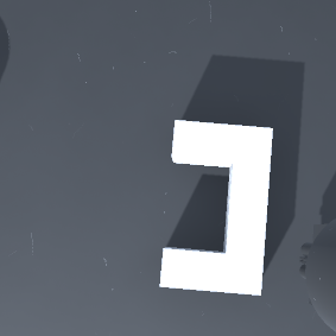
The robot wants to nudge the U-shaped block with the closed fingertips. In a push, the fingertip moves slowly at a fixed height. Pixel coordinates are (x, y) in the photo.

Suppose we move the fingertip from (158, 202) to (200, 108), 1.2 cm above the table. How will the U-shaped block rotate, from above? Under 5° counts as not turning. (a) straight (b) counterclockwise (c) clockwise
c
